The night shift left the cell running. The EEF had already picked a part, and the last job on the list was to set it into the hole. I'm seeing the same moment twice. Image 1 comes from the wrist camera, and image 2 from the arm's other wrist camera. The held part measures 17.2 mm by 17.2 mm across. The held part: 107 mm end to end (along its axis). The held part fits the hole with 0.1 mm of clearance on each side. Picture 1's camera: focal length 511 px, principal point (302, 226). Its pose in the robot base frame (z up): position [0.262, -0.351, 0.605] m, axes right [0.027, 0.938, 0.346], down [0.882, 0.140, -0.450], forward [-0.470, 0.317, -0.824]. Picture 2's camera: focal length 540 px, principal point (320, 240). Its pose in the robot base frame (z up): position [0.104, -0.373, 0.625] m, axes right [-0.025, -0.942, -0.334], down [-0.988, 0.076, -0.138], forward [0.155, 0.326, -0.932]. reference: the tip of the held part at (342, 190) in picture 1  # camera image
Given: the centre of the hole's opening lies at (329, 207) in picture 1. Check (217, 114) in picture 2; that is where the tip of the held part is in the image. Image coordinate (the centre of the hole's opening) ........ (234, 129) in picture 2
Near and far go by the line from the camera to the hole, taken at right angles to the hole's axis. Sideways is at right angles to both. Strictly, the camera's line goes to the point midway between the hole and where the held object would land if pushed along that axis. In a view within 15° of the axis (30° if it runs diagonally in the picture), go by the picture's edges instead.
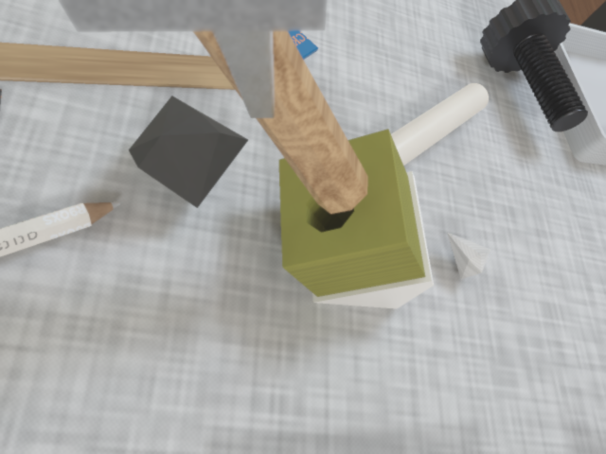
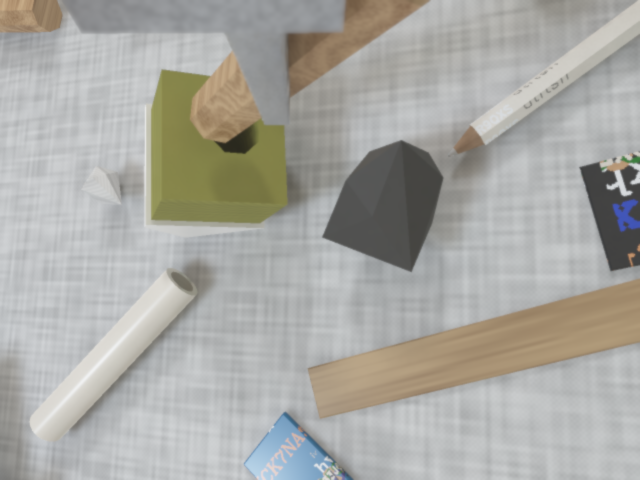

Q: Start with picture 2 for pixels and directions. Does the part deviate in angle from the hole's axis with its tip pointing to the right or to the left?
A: left
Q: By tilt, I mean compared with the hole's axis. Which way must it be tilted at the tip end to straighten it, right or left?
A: right
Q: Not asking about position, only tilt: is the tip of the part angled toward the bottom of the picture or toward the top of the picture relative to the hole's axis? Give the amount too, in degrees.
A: up, 8°
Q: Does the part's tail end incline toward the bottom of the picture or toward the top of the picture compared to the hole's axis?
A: down
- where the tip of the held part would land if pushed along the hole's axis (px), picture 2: (211, 125)
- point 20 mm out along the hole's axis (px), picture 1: (308, 179)
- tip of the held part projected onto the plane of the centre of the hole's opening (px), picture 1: (351, 203)
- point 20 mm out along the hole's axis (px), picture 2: (249, 106)
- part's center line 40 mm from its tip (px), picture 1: (288, 104)
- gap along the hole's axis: 9.7 mm
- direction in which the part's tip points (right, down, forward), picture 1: [0.42, 0.52, 0.74]
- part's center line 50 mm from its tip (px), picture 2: (271, 66)
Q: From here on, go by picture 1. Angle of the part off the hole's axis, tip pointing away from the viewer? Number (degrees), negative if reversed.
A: -9
